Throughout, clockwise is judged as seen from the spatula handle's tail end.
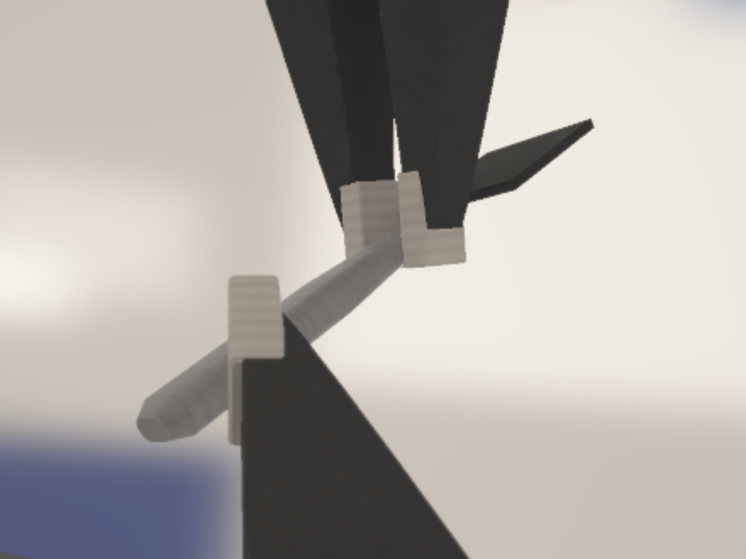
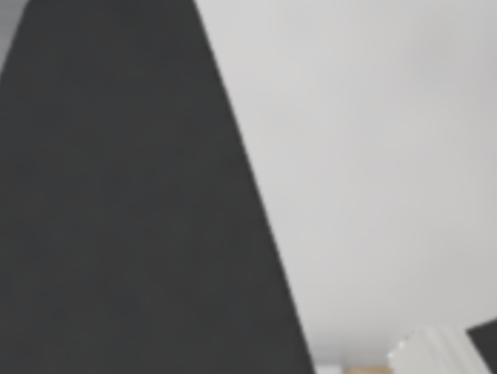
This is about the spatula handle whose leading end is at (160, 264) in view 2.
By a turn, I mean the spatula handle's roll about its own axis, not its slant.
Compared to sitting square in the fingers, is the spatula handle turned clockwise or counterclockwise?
clockwise

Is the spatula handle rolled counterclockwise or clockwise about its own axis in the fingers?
clockwise

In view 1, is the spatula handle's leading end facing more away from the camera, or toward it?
toward
